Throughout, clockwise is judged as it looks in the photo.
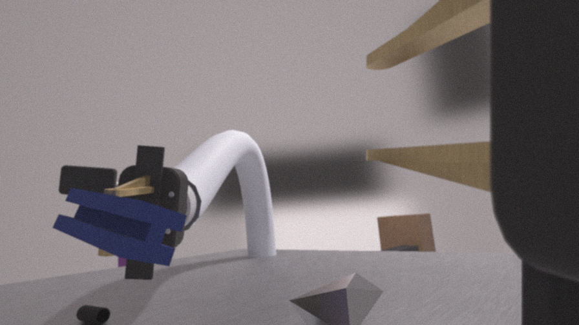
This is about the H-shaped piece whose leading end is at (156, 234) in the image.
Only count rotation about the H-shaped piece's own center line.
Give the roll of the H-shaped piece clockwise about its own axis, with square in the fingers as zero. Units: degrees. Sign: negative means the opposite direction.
17
